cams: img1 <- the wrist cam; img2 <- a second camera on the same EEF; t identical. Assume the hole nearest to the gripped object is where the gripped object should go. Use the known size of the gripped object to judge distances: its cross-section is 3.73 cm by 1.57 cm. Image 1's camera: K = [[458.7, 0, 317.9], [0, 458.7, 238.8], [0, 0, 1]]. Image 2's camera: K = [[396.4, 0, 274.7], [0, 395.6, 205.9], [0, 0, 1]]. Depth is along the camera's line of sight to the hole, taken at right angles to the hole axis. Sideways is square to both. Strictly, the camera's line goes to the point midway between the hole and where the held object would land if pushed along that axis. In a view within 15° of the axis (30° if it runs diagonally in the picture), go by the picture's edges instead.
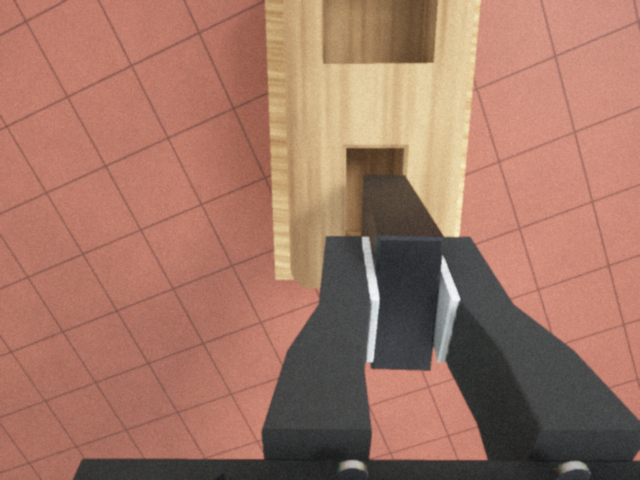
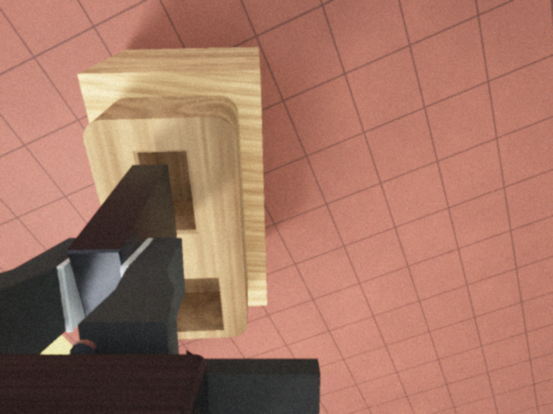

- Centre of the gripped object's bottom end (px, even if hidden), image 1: (381, 221)
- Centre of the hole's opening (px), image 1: (373, 203)
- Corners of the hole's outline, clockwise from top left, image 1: (346, 148), (404, 148), (399, 254), (345, 253)
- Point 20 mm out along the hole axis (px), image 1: (377, 215)
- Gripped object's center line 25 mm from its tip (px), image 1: (387, 243)
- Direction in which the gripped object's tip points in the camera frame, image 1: [0.04, -0.34, 0.94]
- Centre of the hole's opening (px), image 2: (167, 194)
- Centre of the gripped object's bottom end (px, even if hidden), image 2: (156, 201)
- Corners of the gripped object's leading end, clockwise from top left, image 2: (134, 165), (166, 165), (175, 233), (146, 234)
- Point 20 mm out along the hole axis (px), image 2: (159, 214)
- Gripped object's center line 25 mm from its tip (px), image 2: (142, 228)
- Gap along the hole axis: 14.2 mm
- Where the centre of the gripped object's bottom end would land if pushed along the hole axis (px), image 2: (162, 187)
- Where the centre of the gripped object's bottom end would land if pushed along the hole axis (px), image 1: (378, 212)
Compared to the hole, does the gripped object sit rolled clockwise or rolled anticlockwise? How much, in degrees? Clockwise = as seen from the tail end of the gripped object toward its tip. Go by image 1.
1° clockwise
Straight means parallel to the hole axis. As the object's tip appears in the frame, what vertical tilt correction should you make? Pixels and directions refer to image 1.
Tip tilted down
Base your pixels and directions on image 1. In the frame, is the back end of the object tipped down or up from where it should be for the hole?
down
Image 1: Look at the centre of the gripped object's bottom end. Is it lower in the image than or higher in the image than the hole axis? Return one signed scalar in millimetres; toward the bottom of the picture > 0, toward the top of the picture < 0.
+4.0
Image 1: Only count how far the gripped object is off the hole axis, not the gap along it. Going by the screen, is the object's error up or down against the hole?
The error is down on the screen.
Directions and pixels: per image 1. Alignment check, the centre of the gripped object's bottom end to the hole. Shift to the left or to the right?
Left
